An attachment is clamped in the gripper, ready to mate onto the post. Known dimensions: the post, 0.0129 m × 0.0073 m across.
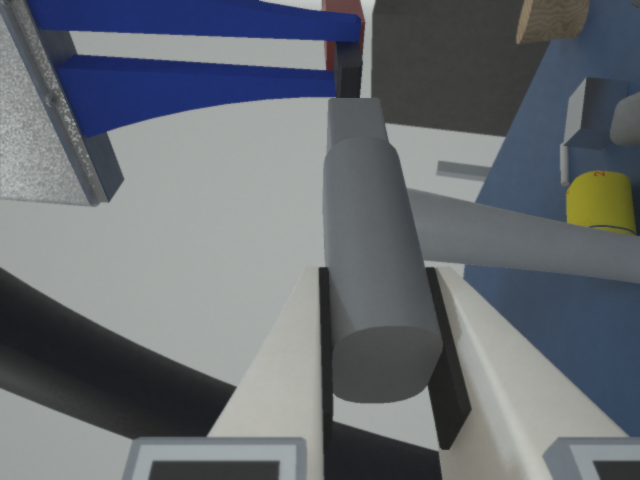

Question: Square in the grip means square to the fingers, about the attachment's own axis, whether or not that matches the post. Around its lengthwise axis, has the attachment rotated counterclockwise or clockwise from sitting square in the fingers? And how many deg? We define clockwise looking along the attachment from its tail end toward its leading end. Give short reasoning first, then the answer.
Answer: Across its leading end, its midline runs from x=327, y=129 to x=376, y=129
Square in the fingers, that would run from x=327, y=129 to x=376, y=129
So it's rolled about 0°
So: 0°
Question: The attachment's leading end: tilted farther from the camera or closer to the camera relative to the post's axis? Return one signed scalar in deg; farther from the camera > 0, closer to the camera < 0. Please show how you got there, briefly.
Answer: Leading end at x=351, y=129
50 mm back along its center line: x=370, y=273
If it were straight, that would be at x=368, y=267
The difference has a component of 5.9 px farther from the camera
At about 3.33 px/mm, that's 5.9 / 3.33 = 1.8 mm
Its tail end leans asin(1.8 / 50) = 2° that way, so its leading end points closer to the camera
So: -2
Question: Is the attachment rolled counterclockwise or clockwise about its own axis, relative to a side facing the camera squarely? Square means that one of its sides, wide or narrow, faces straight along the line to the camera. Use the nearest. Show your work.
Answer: Across its leading end, its midline runs from x=327, y=129 to x=376, y=129
Square to the camera, that would run from x=327, y=133 to x=376, y=125
So it's rolled about 10° clockwise
So: clockwise
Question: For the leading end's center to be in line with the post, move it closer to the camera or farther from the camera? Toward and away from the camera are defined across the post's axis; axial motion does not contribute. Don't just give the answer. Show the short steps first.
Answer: Leading end at x=351, y=129, post at x=349, y=84
Gap along the axis ≈ 21.4 mm
Pushed straight on, it lands at x=347, y=91
Its miss has a component of 6.1 px farther from the camera
Scale that way ≈ 3.12 px/mm
Offset = 6.1 / 3.12 = 2.0 mm
So: closer
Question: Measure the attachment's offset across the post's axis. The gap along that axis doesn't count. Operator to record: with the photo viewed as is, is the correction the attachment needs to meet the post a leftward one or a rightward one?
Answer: Rightward
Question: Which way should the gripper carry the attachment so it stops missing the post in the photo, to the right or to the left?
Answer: It should carry it to the right.
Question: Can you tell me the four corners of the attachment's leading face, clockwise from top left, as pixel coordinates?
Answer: x=328, y=97, x=380, y=97, x=372, y=157, x=326, y=158
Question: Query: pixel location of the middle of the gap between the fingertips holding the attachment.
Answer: x=373, y=290
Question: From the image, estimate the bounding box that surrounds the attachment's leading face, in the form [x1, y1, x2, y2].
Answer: [326, 97, 380, 158]
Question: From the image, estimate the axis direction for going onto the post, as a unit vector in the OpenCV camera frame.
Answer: [-0.01, -0.72, 0.69]
